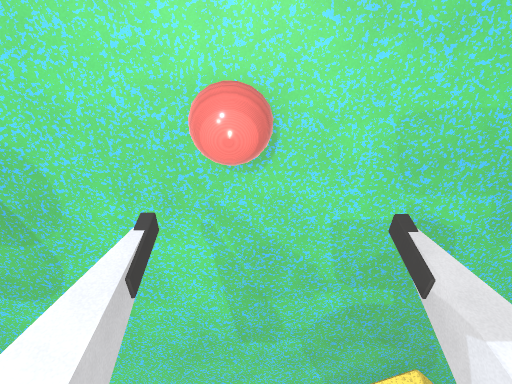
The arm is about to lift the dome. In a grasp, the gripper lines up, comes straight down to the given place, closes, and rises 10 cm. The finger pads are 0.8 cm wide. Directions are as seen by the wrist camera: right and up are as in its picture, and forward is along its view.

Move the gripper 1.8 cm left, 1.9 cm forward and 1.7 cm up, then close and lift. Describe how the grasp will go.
The fingers miss it, and close on air.

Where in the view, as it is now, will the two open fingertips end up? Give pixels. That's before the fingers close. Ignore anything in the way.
(132, 182) and (337, 183)

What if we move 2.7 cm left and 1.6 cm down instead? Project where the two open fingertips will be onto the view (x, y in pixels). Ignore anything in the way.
(95, 259) and (328, 260)

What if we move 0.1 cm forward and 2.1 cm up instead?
(157, 173) and (388, 174)

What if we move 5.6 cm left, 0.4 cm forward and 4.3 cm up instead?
(33, 122) and (261, 125)

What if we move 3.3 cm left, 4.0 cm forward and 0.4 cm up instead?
(120, 207) and (301, 208)

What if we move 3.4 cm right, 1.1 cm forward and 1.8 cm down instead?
(239, 257) and (454, 257)
